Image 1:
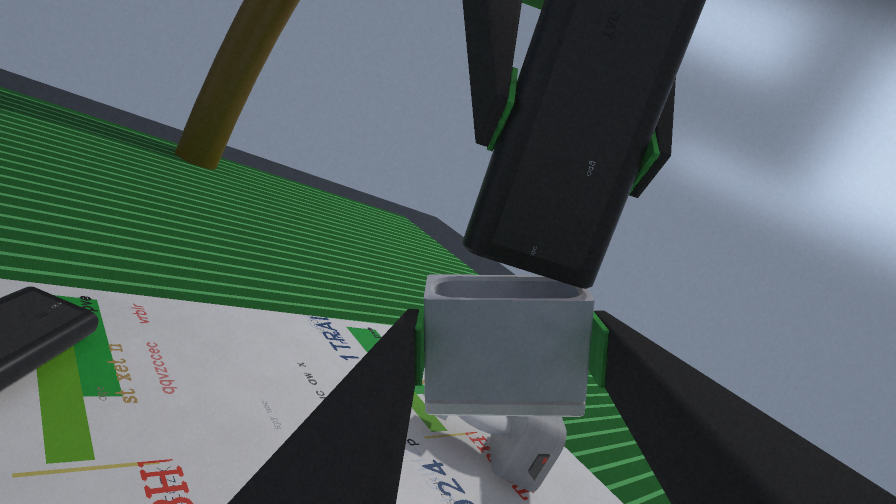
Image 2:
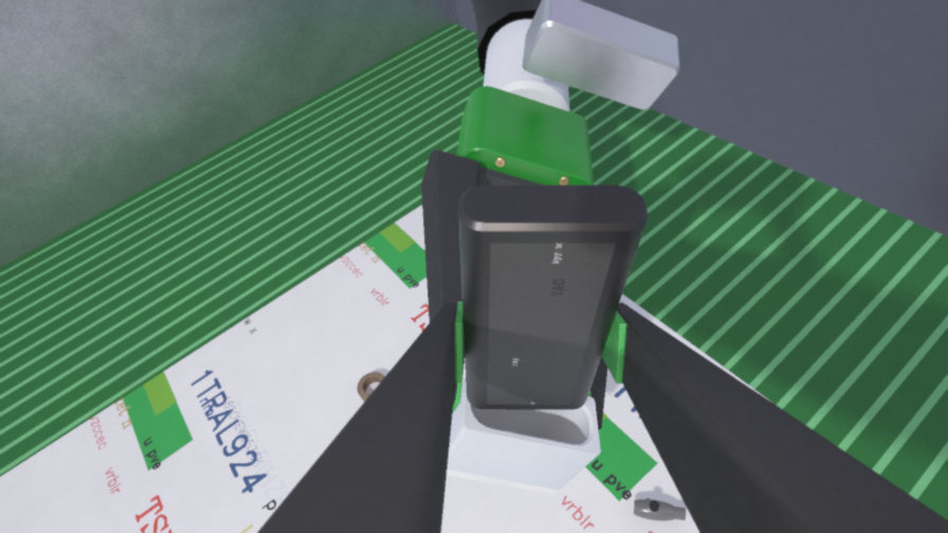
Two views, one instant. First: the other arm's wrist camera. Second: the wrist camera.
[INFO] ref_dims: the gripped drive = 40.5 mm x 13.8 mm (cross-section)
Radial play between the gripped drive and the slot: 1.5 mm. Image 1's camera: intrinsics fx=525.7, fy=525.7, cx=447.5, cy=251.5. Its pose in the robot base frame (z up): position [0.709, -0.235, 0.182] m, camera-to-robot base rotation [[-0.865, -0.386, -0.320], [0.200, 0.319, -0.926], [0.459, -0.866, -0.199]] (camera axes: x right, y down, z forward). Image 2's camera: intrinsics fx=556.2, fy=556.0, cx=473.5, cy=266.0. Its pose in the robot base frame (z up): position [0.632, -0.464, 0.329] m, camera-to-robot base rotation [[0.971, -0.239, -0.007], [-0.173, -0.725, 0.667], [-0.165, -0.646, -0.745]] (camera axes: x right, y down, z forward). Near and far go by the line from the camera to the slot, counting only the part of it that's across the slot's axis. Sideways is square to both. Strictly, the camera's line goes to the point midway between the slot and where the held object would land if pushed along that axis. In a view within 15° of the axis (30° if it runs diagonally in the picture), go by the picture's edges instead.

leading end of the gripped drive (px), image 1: (525, 267)
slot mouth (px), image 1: (505, 286)
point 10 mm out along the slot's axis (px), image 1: (507, 255)
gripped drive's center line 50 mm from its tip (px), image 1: (587, 100)
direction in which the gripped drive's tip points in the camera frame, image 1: [-0.31, 0.93, 0.19]
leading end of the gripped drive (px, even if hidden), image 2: (526, 392)
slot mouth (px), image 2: (533, 411)
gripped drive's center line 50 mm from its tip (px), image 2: (538, 308)
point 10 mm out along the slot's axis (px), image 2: (544, 397)
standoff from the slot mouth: 7.1 mm
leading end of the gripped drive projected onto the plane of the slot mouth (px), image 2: (518, 402)
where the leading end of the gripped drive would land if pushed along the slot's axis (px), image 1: (524, 289)
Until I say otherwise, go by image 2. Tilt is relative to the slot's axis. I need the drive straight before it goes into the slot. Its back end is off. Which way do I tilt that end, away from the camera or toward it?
Away from the camera.
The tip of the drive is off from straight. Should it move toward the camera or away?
toward
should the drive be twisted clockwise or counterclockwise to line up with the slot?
clockwise
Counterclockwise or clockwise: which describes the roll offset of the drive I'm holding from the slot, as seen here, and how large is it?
Counterclockwise, 3°.
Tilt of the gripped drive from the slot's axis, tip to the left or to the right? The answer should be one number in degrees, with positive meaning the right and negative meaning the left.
+12
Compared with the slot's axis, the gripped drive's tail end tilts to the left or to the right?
left
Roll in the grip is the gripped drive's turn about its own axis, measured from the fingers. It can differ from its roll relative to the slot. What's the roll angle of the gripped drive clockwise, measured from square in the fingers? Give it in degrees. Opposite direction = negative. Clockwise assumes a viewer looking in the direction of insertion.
0
